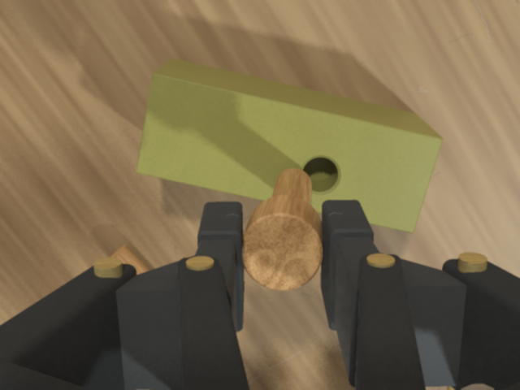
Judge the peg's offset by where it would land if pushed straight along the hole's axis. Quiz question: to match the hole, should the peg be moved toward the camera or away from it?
Toward it
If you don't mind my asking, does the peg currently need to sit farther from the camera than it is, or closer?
closer
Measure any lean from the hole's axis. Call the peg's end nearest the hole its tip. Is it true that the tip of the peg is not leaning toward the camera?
Yes
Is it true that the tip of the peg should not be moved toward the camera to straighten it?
No
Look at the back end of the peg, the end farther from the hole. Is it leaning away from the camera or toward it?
Toward it
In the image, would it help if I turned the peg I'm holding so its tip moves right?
No
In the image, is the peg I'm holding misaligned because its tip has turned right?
Yes
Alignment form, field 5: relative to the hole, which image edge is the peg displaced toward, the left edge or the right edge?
Left edge
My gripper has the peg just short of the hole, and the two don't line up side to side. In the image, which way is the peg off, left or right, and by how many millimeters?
Left, 7.8 mm
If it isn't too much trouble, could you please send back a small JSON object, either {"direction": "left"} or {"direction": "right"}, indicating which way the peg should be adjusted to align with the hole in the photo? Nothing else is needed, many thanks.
{"direction": "right"}
